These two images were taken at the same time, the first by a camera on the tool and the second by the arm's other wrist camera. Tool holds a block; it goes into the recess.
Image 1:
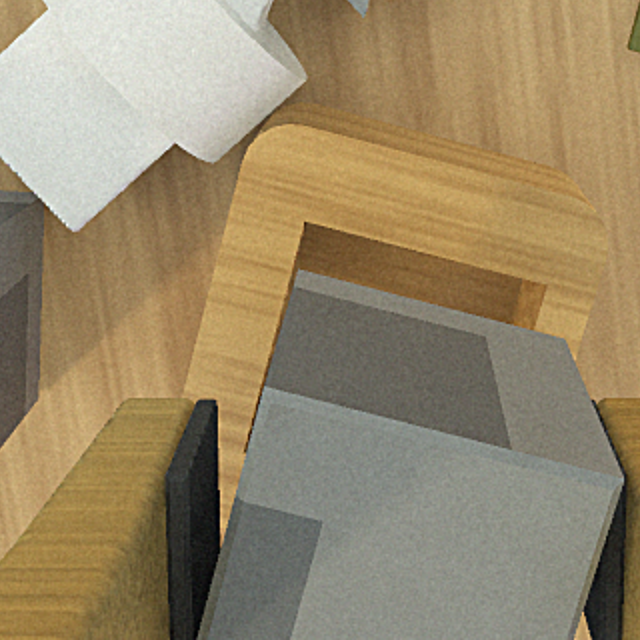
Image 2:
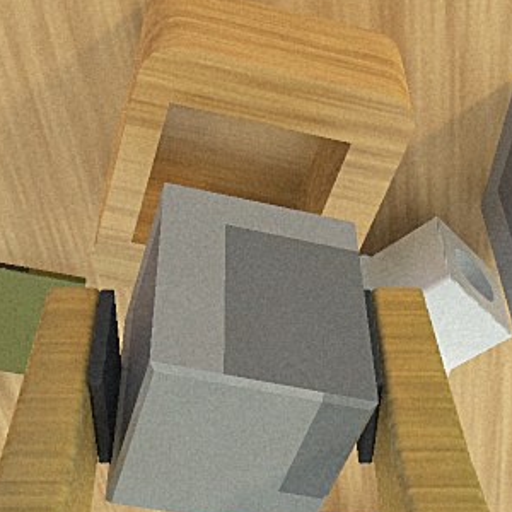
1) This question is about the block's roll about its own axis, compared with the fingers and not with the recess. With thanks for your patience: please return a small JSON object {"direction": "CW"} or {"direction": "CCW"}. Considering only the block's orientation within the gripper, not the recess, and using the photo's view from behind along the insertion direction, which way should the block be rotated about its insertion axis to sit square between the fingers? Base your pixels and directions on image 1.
{"direction": "CCW"}
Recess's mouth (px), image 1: (393, 369)
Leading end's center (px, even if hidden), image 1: (396, 428)
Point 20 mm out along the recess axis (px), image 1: (393, 431)
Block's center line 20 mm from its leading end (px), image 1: (396, 509)
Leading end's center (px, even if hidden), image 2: (235, 269)
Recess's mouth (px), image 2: (237, 194)
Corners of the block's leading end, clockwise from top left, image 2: (168, 184), (347, 221), (293, 343), (131, 313)
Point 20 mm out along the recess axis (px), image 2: (237, 272)
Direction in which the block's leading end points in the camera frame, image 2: [0.00, -0.65, 0.76]
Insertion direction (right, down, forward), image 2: [0.00, -0.65, 0.76]
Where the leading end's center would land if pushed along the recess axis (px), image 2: (235, 194)
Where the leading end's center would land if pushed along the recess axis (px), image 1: (396, 369)
